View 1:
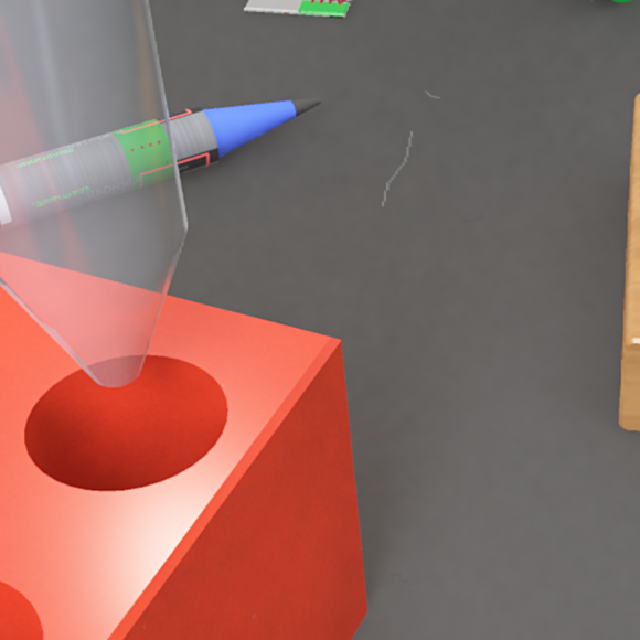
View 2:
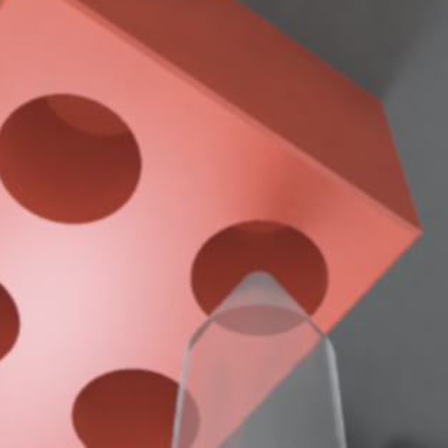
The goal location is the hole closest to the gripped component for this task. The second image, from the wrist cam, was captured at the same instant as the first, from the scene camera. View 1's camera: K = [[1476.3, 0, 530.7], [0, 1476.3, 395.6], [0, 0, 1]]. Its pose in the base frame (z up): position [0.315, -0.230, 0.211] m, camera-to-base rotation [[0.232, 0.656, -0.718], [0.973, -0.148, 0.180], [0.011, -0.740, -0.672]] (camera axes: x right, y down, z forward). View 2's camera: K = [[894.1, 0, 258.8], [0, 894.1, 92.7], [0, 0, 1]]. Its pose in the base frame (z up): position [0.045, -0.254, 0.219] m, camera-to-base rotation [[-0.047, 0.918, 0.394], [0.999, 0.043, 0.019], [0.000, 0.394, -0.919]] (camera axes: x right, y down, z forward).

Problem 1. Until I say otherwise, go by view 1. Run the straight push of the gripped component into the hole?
No. Shift the gripped component 3.1 mm toward the viewer. Then slide it straight in.
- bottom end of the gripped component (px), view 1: (116, 371)
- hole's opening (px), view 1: (127, 419)
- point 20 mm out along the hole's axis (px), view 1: (101, 310)
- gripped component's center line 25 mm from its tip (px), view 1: (82, 227)
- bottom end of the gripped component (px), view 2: (259, 285)
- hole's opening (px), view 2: (259, 279)
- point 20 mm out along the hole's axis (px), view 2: (259, 343)
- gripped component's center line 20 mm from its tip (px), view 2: (259, 353)
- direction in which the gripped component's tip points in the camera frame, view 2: [0.00, -0.39, 0.92]
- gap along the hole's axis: 6.5 mm
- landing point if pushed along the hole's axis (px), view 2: (259, 267)
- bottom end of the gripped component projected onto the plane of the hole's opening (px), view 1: (124, 405)

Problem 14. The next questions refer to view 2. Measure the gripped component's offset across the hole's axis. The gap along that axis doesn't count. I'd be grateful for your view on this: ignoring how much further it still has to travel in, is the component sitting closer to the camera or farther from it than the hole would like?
closer

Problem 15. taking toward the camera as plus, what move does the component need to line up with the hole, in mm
-3.1 mm
